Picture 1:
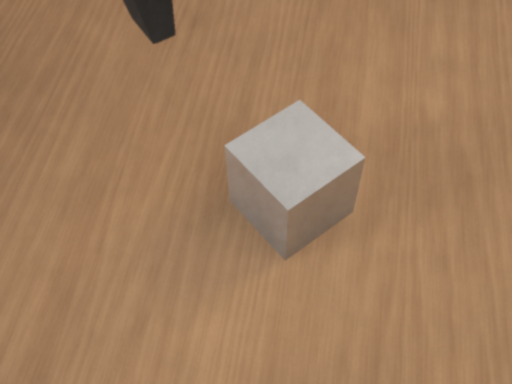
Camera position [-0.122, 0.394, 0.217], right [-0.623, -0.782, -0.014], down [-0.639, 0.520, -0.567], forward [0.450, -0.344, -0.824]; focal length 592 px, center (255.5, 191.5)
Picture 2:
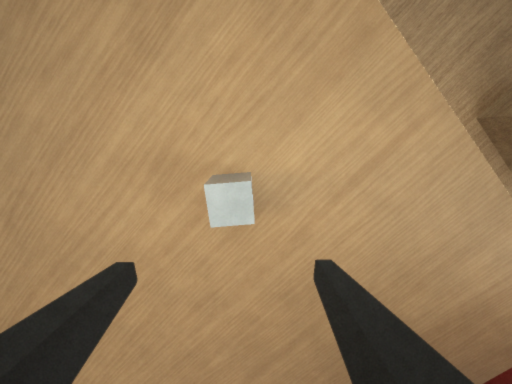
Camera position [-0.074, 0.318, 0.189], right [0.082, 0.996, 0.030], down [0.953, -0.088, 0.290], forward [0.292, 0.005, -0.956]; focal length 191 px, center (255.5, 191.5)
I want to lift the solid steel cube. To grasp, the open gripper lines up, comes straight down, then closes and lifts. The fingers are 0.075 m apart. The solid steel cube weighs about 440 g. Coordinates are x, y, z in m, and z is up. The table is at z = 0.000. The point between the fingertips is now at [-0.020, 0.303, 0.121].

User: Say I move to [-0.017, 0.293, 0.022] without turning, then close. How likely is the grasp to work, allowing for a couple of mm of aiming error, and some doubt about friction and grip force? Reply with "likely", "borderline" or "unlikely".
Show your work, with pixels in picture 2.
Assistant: Open fingertips: [188, 200] and [269, 200]
Their height above the table: 0.022 m
Way in: clear.
The fingers overlap it by 0.017 m from their tips.
Width at the pads: 0.038 m
Once gripped, the pads press on it head-on.
Weight: about 440 g
Center of mass: [232, 197], 0.002 m horizontally from the middle of where it's gripped
The pads can hold that.
Answer: likely
